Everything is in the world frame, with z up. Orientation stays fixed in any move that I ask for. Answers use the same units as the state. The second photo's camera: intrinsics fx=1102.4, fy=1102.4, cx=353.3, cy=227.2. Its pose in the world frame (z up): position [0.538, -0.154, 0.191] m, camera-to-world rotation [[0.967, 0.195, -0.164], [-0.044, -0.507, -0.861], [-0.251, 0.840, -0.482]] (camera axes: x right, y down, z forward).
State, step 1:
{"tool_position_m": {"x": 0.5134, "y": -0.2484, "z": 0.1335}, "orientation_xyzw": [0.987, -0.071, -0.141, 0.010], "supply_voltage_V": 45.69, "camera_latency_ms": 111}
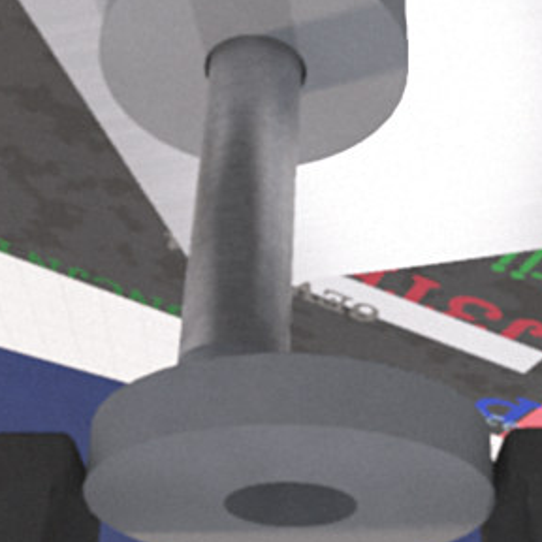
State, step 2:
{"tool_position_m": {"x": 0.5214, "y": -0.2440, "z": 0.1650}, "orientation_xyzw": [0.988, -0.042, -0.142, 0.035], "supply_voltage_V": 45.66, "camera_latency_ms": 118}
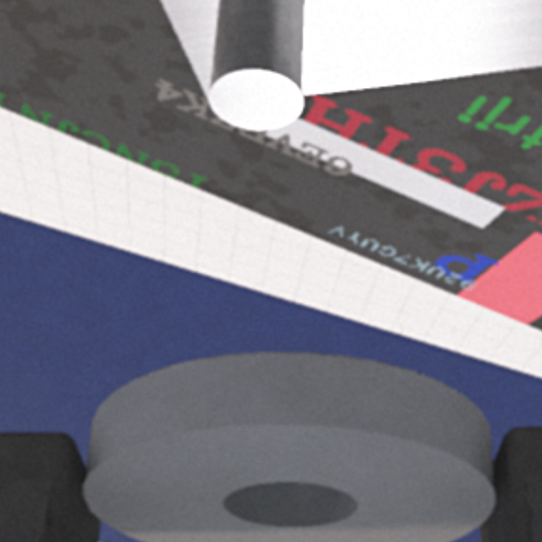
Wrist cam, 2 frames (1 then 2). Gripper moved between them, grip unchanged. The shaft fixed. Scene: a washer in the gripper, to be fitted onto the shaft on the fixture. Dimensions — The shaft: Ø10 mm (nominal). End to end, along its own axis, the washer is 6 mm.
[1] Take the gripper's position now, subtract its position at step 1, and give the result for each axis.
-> {"x": 0.0080, "y": 0.0044, "z": 0.0315}
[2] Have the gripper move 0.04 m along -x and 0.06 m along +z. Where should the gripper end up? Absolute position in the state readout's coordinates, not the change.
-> {"x": 0.4814, "y": -0.2440, "z": 0.2250}
